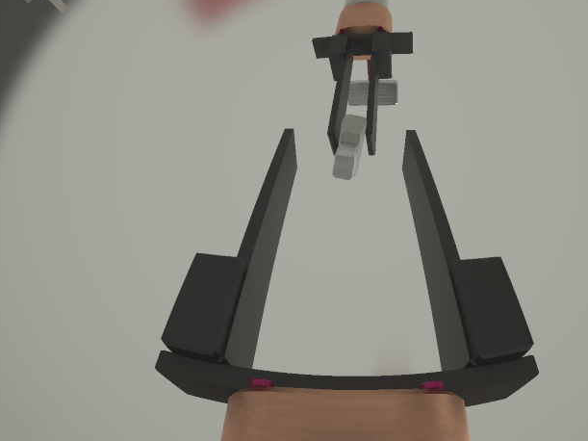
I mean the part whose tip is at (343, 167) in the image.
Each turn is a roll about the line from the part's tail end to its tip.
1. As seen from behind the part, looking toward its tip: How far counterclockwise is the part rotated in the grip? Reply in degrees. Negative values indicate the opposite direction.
13
